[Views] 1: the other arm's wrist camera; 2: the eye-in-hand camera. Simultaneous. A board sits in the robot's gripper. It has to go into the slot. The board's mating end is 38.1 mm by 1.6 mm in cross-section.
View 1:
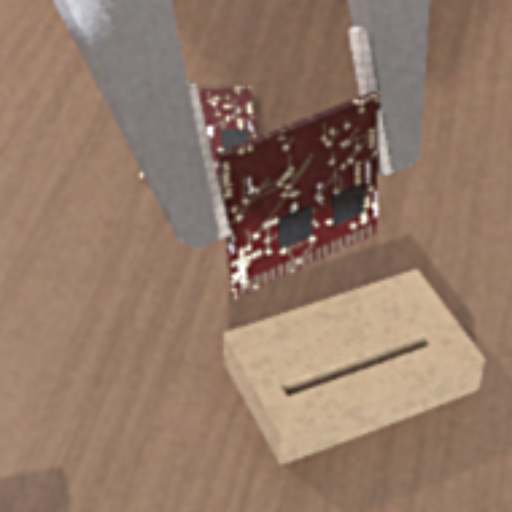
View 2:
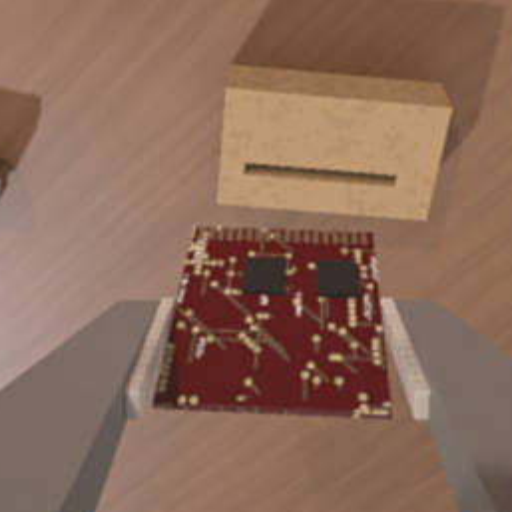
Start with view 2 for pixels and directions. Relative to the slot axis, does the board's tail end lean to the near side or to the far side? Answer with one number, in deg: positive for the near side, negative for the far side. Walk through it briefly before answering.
If it were straight, the board would be seen about 41° from end-on
It's seen about 40° from end-on
Its tail end leans 41 - 40 = 1° to the near side, so its leading end points to the far side
Final answer: 1
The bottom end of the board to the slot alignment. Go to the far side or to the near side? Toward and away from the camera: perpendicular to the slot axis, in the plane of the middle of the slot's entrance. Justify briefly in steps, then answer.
View 2: leading end at (282, 231), slot at (321, 175)
View 1: leading end at (305, 263), slot at (357, 364)
Let g be the gap along the axis, d the offset away from view 2's camera, and s the offset to the right in view 2
s ≈ -9.7 mm
In view 2 it looks 11.1 mm out along the axis: 0.59 g + 0.8 d + 0.03 s = 11.1
In view 1 it looks 22.3 mm out along the axis: 0.64 g - 0.59 d + 0.49 s = 22.3
Solving: g = 33.0 mm, d = -10.1 mm
Final answer: Far side
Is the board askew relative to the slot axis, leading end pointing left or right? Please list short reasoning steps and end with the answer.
Leading end at (282, 231)
30 mm back along its center line: (275, 347)
If it were straight, that would be at (284, 348)
The difference has a component of 8.4 px left
At about 5.72 px/mm, that's 8.4 / 5.72 = 1.5 mm
Its tail end leans asin(1.5 / 30) = 3° that way, so its leading end points right
Final answer: Right
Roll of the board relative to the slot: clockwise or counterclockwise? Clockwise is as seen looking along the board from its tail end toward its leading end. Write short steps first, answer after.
Across its leading end, its midline runs from (194, 228) to (372, 234)
Matched to the slot, that would run from (194, 221) to (371, 241)
So it's rolled about 6° counterclockwise
Final answer: Counterclockwise
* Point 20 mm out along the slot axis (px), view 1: (362, 311)
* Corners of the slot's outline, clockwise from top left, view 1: (281, 385), (424, 335), (430, 344), (287, 395)
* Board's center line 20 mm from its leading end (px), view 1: (303, 200)
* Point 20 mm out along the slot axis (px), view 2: (325, 226)
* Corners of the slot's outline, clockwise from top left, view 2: (245, 163), (397, 176), (395, 186), (244, 174)
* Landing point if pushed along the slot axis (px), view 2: (281, 144)
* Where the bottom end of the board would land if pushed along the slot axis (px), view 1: (302, 355)
